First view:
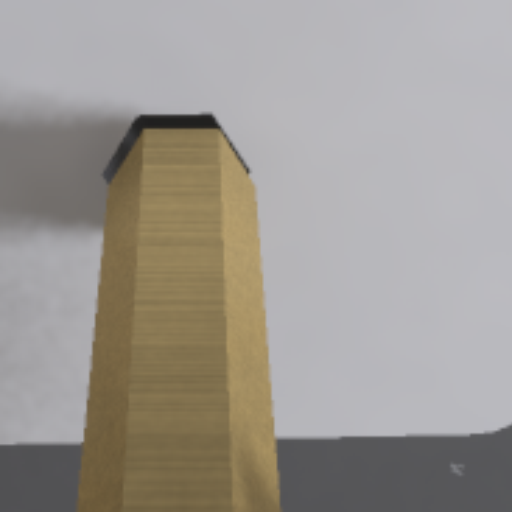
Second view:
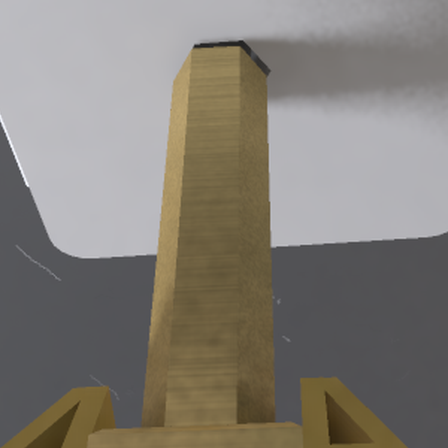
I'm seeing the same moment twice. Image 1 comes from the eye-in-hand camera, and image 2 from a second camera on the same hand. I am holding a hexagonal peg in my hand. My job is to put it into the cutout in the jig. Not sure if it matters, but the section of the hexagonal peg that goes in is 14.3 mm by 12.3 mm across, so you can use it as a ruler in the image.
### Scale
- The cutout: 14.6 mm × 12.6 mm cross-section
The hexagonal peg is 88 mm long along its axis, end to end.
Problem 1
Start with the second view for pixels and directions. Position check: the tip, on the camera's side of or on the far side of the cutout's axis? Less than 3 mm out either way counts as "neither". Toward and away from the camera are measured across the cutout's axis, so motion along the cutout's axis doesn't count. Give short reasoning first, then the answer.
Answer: The second view: tip at x=219, y=76, cutout at x=223, y=74
The first view: tip at x=181, y=183, cutout at x=176, y=173
Let g be the gap along the axis, d the offset away from the second view's camera, and s the offset to the right in the second view
s ≈ -0.6 mm
In the second view it looks 0.3 mm out along the axis: 0.65 g + 0.76 d = 0.3
In the first view it looks 1.0 mm out along the axis: 0.47 g - 0.88 d - 0.09 s = 1.0
Solving: g = 1.1 mm, d = -0.5 mm
So: neither
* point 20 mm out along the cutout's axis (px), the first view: x=174, y=285
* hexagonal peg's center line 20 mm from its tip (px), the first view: x=180, y=297
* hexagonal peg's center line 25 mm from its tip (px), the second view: x=215, y=200
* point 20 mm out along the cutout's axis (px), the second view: x=221, y=169
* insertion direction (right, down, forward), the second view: [-0.01, -0.68, 0.73]
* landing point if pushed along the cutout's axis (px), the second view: x=220, y=71
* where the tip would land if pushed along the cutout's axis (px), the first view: x=181, y=178
